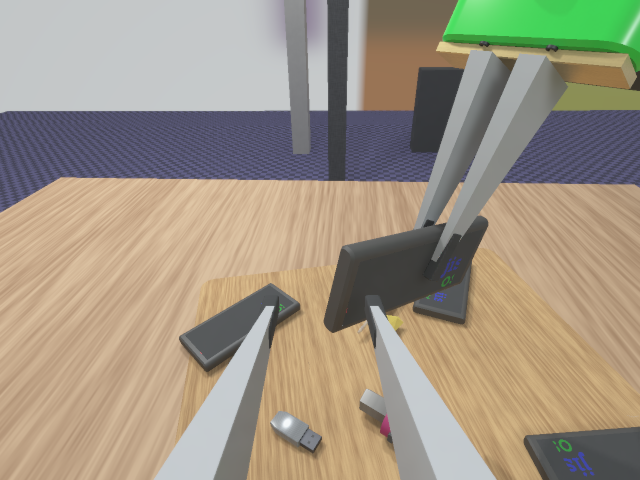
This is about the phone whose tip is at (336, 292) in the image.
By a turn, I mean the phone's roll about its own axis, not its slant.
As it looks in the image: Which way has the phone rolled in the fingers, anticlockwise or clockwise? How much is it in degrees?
Clockwise, 5 degrees

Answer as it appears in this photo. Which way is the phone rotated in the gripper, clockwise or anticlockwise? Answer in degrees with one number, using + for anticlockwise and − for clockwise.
-5

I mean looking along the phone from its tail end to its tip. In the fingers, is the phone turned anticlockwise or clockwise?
Anticlockwise

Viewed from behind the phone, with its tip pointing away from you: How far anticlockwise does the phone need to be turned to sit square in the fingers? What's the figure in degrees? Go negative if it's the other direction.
-5
